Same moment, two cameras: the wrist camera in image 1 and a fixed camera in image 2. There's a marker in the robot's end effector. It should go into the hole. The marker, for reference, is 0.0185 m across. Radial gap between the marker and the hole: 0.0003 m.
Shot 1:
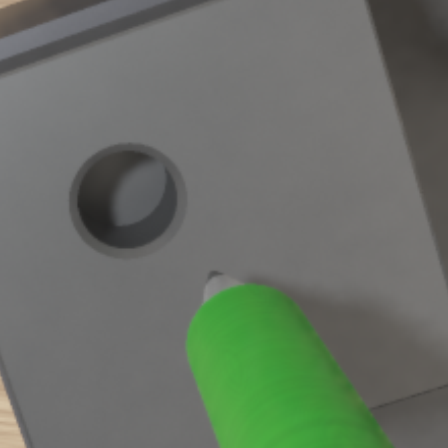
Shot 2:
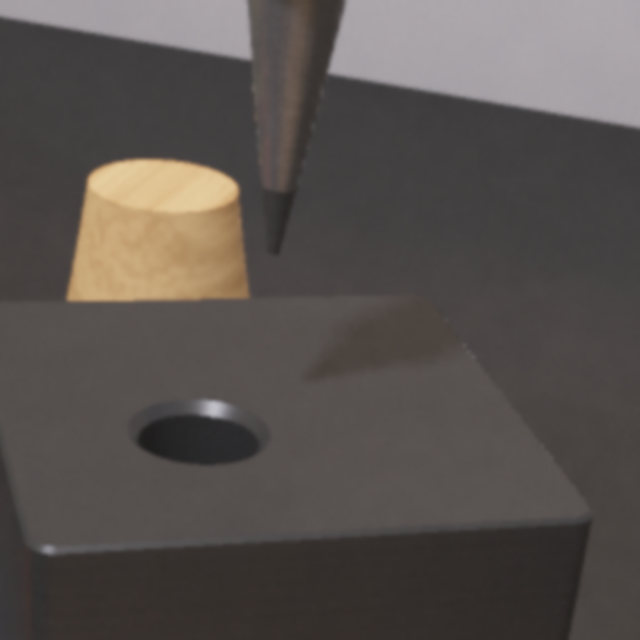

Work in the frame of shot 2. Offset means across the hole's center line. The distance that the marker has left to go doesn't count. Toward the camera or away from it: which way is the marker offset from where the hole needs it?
Away

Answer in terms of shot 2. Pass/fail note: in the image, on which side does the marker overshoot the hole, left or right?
Right
